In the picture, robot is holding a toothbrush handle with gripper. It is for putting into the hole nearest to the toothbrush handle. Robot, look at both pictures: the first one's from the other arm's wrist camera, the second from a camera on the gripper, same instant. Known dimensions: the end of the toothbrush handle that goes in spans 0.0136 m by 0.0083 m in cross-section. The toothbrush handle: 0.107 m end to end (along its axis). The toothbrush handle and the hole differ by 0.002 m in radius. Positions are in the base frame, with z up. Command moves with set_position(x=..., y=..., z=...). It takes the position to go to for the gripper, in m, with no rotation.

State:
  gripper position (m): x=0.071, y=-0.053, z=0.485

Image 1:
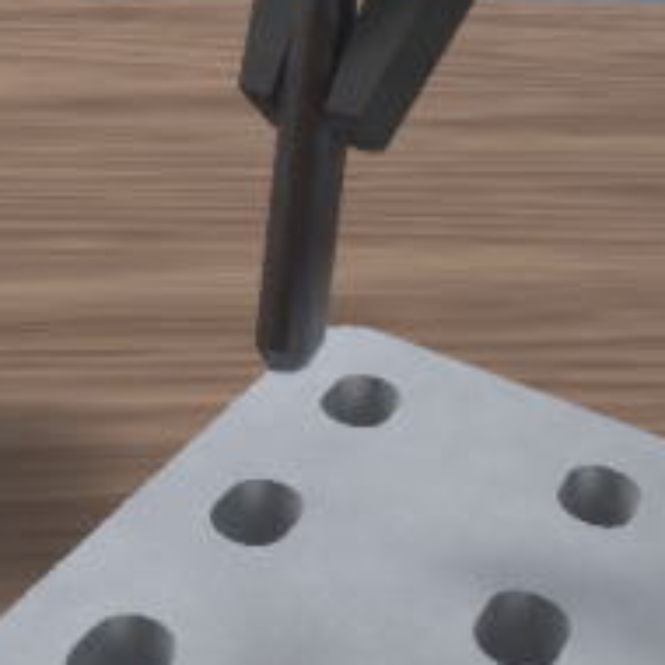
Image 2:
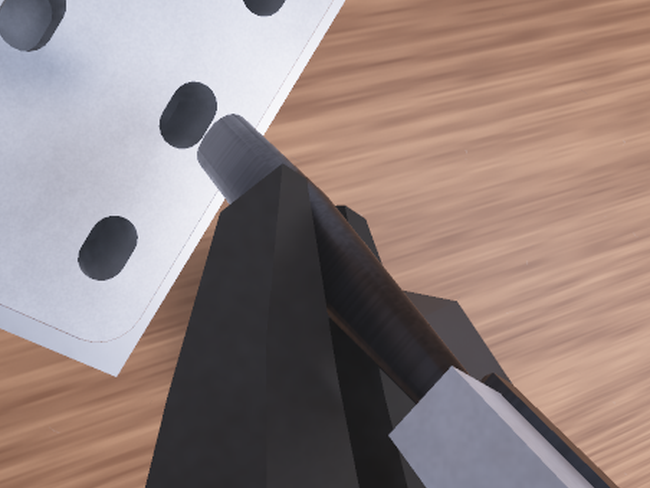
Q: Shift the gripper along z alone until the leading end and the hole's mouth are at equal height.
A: set_position(x=0.071, y=-0.053, z=0.459)
